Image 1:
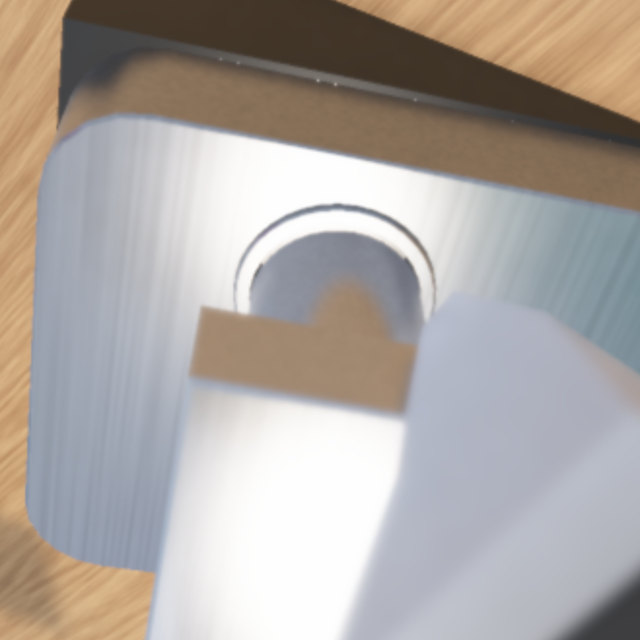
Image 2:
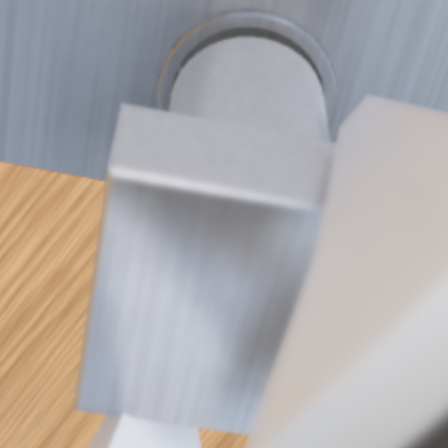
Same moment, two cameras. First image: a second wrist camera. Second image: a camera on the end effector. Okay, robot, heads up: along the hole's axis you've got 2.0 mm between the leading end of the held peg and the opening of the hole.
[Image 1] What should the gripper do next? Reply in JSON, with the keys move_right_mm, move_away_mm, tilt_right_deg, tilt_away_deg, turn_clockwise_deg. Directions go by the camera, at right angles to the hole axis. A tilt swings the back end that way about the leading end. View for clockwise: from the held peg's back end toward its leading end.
{"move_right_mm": 0.0, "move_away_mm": 0.1, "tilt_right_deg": 0, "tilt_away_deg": 5, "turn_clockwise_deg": 0}
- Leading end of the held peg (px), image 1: (335, 309)
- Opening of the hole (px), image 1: (334, 300)
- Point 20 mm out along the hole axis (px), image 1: (338, 401)
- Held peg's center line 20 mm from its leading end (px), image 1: (337, 400)
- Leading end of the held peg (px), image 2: (247, 107)
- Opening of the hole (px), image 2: (247, 100)
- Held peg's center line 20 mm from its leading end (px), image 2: (247, 189)
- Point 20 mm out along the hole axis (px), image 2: (246, 169)
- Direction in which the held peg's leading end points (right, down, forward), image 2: [-0.01, -0.61, 0.79]
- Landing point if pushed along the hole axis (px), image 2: (247, 101)
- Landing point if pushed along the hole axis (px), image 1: (335, 299)
